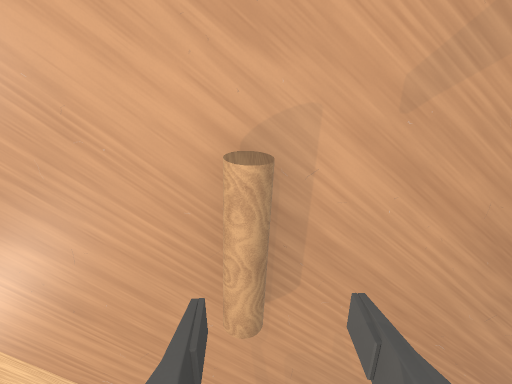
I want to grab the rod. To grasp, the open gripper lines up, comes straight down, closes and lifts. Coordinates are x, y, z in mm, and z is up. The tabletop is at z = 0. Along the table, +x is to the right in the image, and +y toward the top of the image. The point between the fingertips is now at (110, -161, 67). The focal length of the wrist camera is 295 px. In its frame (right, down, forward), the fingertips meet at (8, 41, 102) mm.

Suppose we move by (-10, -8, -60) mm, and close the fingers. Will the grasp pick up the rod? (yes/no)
yes
